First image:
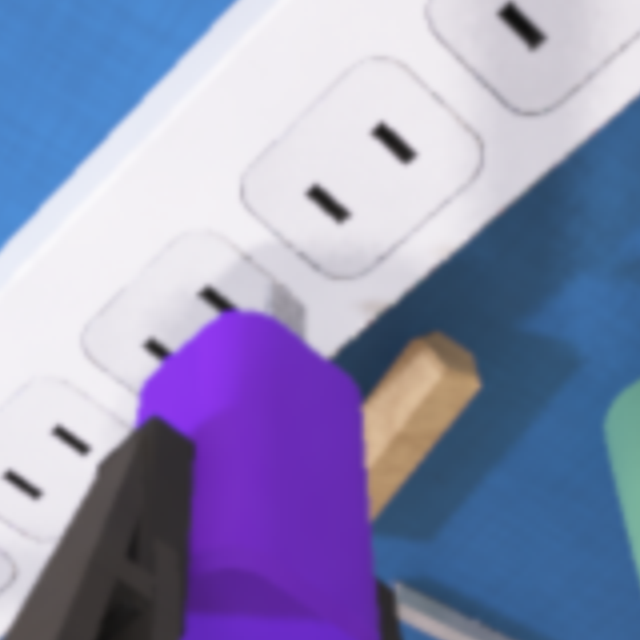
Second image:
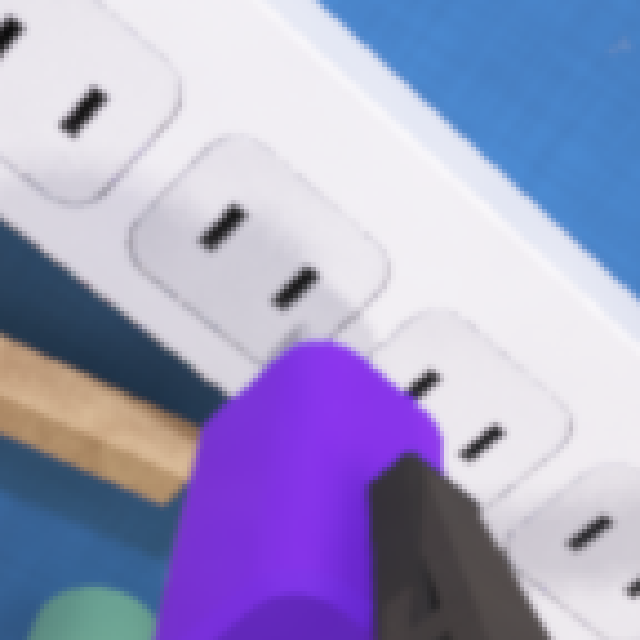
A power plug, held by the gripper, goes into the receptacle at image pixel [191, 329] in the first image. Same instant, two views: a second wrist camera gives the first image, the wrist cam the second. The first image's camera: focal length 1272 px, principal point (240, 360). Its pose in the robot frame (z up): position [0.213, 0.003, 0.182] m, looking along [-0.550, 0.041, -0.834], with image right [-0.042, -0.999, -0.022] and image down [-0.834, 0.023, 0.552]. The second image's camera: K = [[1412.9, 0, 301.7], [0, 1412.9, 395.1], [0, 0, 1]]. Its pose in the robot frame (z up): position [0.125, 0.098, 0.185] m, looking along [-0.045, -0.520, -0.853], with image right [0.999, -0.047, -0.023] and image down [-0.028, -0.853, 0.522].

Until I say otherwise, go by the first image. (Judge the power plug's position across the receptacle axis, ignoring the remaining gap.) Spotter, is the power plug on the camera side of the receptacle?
Yes
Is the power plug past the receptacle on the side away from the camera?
No
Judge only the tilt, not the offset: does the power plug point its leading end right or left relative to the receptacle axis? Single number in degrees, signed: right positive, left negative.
1
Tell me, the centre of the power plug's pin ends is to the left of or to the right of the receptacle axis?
right
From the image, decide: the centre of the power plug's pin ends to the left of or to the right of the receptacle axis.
right
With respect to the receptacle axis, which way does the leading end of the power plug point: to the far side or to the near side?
near side
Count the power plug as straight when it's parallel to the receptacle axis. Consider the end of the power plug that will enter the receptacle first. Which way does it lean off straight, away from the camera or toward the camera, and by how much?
Toward the camera, 2°
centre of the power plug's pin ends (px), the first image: (253, 322)
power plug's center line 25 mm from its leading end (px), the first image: (248, 436)
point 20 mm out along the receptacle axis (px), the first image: (184, 407)
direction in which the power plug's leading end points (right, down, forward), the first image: [0.03, -0.58, 0.81]
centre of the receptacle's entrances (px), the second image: (259, 258)
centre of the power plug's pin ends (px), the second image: (327, 369)
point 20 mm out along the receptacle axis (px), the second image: (251, 333)
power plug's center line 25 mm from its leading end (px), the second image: (317, 481)
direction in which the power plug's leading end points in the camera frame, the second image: [0.06, -0.51, 0.86]
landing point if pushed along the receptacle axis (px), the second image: (328, 323)
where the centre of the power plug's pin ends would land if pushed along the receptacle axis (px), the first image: (255, 278)
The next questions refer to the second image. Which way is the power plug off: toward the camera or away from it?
Away from the camera, 8.8 mm.
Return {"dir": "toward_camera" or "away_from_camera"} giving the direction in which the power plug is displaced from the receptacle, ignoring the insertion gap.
{"dir": "away_from_camera"}
